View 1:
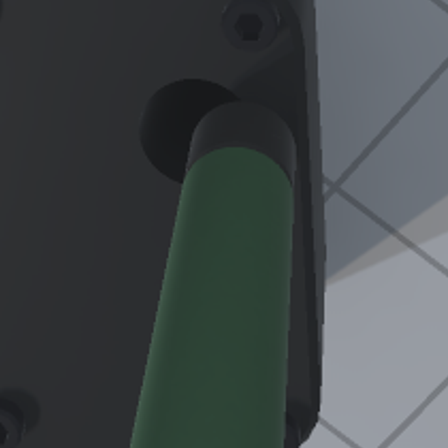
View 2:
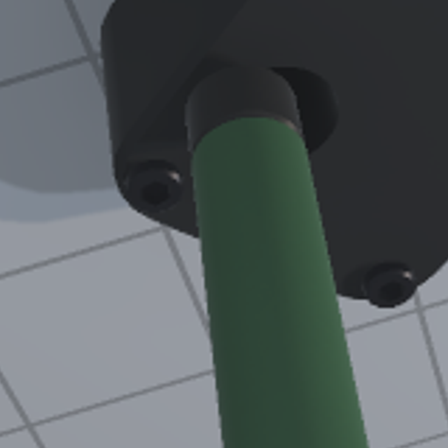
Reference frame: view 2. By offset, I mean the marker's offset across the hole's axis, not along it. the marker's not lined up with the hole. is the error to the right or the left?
to the left
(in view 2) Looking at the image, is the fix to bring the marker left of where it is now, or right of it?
The fix is to bring it right.
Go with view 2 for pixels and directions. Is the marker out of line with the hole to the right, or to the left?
left
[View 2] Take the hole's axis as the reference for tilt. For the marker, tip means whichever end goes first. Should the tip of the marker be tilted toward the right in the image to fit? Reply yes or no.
no
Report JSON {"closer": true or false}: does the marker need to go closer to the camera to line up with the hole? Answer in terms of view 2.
{"closer": false}
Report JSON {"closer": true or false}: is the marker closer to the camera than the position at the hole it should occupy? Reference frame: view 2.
{"closer": true}
